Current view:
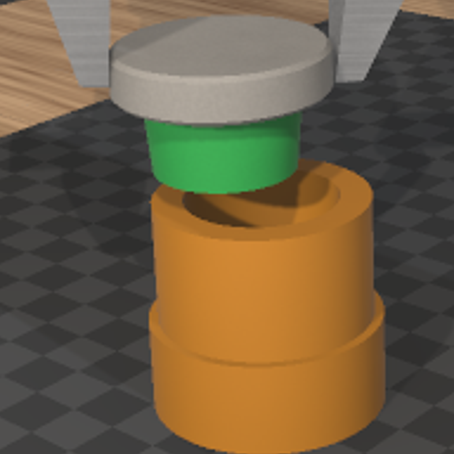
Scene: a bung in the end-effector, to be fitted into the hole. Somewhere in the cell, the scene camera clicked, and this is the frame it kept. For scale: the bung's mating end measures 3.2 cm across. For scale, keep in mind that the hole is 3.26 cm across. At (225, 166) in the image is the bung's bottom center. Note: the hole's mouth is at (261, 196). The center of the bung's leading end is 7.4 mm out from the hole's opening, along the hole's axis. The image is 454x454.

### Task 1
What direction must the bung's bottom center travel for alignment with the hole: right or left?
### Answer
right
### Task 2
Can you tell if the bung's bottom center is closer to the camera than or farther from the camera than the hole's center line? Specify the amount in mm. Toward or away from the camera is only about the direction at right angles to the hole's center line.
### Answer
1.1 mm closer
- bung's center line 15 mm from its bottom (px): (222, 96)
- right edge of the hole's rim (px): (340, 192)
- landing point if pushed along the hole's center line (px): (227, 199)
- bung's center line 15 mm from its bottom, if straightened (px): (222, 96)
